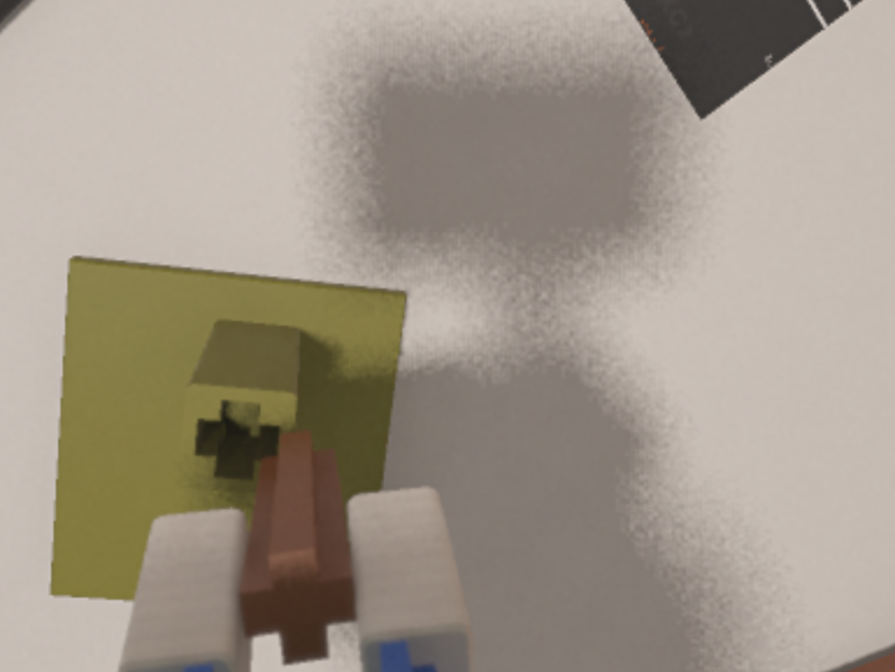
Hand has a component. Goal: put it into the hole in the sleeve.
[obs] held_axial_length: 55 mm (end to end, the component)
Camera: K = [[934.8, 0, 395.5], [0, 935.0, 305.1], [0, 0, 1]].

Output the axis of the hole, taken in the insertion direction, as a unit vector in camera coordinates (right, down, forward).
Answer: [-0.09, -0.21, 0.97]

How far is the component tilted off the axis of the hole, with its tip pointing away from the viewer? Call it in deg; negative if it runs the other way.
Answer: 7

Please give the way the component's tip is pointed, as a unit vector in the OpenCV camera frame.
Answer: [-0.10, -0.08, 0.99]

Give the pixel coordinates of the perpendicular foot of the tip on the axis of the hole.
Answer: (235, 447)

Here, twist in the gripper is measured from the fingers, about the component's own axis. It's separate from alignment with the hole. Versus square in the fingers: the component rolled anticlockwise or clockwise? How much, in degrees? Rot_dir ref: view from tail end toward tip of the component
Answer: 1° anticlockwise

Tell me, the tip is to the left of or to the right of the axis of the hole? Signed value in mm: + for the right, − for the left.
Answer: 10.4

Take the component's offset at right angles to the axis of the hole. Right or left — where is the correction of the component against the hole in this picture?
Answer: Left

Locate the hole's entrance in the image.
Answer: (237, 440)

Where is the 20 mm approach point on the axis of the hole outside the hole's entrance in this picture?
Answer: (226, 490)

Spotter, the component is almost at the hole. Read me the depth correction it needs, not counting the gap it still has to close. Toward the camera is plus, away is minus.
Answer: +2.2 mm

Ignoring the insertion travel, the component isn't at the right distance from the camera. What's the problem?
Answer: It's too far from the camera.

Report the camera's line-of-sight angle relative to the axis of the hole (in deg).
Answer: 21

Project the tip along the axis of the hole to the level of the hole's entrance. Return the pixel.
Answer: (300, 459)

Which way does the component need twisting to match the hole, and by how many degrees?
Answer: Clockwise, 13°

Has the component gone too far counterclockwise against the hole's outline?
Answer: Yes

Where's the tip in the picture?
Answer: (300, 467)

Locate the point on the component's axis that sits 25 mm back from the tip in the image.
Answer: (299, 515)
